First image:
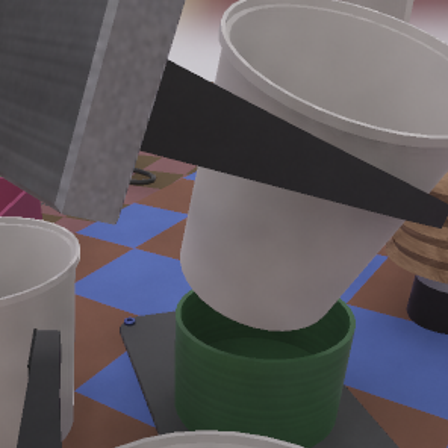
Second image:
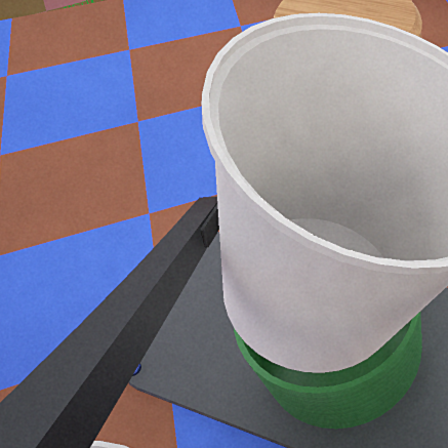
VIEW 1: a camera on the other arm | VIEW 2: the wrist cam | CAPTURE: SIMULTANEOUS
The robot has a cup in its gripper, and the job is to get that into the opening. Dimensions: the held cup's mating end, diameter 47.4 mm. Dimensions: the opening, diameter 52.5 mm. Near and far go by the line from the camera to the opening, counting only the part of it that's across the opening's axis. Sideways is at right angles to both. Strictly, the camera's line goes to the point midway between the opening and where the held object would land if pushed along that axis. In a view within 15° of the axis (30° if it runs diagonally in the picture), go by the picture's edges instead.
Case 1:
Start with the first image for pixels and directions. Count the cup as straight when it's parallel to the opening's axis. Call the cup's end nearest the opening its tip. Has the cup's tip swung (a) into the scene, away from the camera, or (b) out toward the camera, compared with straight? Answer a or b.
a

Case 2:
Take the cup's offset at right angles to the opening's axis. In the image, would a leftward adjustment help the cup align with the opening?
No

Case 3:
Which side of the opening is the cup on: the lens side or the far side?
the lens side

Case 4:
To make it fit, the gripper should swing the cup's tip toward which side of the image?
Right

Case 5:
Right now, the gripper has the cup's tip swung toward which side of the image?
Left

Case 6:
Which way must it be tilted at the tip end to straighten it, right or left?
right
